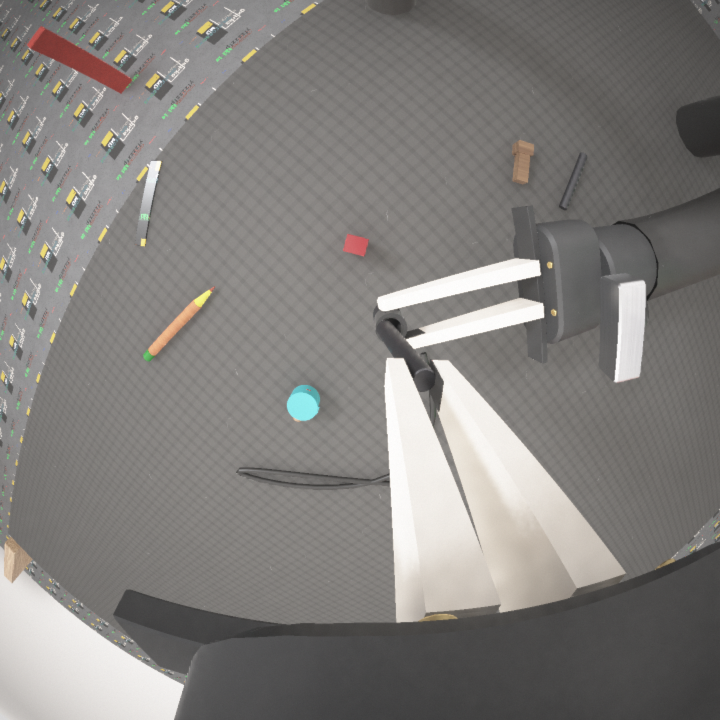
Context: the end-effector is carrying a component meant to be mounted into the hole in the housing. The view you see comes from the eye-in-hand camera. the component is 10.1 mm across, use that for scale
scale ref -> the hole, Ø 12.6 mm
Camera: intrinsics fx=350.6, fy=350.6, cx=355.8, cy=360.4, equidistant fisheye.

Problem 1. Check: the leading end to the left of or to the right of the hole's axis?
Left

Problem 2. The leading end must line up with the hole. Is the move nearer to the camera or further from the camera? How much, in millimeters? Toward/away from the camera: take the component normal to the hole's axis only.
2.1 mm further

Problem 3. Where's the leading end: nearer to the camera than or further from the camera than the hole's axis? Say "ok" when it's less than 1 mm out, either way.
Nearer

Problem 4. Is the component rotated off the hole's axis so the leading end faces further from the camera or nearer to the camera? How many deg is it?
3° nearer

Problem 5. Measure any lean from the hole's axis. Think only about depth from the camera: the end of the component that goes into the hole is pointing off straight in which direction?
Toward the camera

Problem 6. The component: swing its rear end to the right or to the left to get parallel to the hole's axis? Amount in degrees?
7° left
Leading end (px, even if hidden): [384, 328]
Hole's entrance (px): [391, 328]
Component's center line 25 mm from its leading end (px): [394, 341]
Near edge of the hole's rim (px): [388, 318]
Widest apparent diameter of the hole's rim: 21 px
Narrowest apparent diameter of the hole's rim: 20 px
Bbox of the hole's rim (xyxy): [380, 318, 401, 338]
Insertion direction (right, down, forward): [0.01, -0.35, 0.94]
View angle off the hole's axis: 16°
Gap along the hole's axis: 3.1 mm
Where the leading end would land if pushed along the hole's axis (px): [384, 327]
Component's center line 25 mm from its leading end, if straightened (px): [388, 341]
